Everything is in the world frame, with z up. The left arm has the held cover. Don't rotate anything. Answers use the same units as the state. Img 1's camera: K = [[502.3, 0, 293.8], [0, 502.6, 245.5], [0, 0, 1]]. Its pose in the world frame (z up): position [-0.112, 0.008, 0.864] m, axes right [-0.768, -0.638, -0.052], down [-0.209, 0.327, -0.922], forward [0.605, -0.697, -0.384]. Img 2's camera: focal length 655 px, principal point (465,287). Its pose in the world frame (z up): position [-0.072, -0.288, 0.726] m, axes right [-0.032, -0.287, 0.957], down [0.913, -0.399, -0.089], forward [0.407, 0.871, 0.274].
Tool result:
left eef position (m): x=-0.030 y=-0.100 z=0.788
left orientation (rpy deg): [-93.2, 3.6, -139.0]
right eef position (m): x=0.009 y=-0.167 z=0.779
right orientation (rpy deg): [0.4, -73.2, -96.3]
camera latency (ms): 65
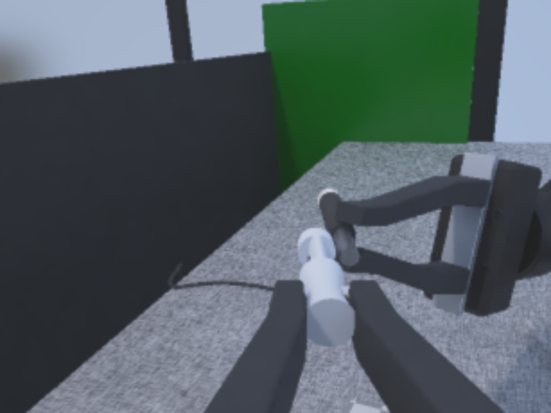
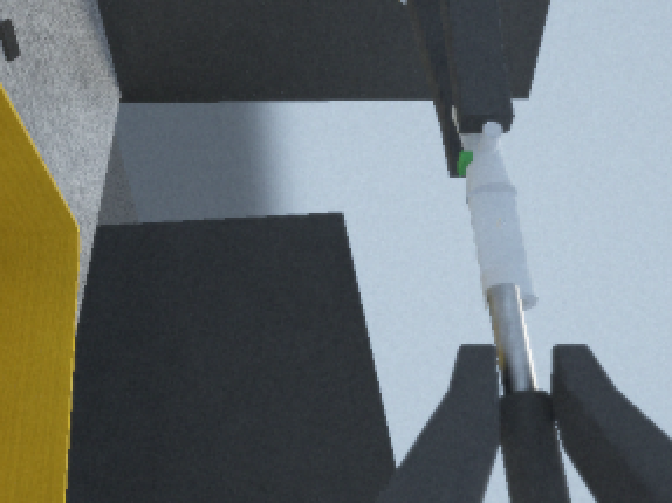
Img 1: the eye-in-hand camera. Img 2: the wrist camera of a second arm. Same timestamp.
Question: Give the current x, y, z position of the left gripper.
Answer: x=-0.030 y=-0.100 z=0.788

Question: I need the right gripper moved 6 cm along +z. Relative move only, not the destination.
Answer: x=0.000 y=0.000 z=0.060
